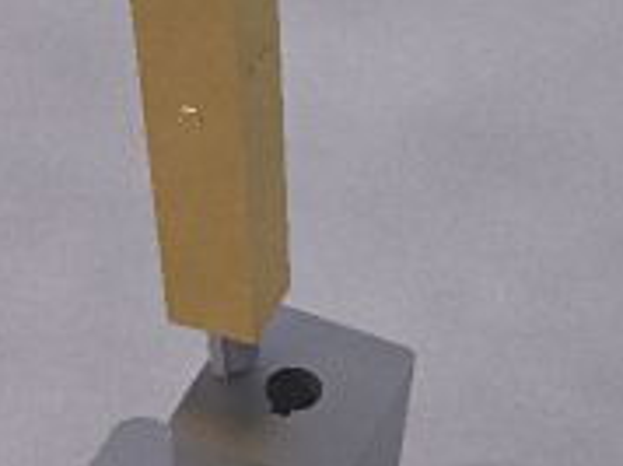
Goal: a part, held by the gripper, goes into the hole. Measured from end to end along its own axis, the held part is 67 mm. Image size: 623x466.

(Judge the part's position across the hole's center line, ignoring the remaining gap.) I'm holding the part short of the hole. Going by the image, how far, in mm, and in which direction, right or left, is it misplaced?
4.4 mm, left

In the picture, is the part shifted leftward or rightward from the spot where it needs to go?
It's shifted leftward.

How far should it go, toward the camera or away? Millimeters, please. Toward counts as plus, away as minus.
+2.8 mm

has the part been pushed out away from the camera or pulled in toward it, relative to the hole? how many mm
pushed out away from the camera, 2.8 mm

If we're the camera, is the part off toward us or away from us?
away from us

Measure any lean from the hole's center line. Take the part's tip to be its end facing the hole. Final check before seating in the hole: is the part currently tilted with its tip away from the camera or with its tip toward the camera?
It is tilted with its tip 2° toward the camera.

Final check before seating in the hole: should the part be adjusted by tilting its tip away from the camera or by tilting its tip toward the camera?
It should be adjusted by tilting its tip 2° away from the camera.

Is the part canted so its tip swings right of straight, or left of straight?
Right

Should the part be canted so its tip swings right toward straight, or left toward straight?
Left
